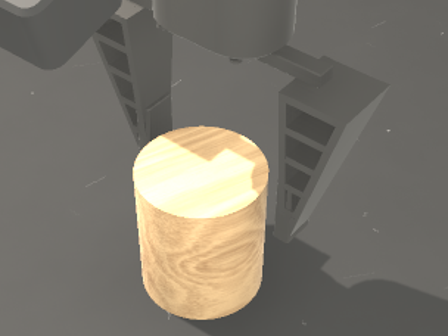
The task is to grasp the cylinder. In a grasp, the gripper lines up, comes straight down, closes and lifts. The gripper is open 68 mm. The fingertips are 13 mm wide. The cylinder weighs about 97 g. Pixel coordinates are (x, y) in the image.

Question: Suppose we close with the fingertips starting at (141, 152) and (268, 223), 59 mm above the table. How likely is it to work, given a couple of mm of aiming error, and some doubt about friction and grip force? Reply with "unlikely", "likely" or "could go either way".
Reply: likely
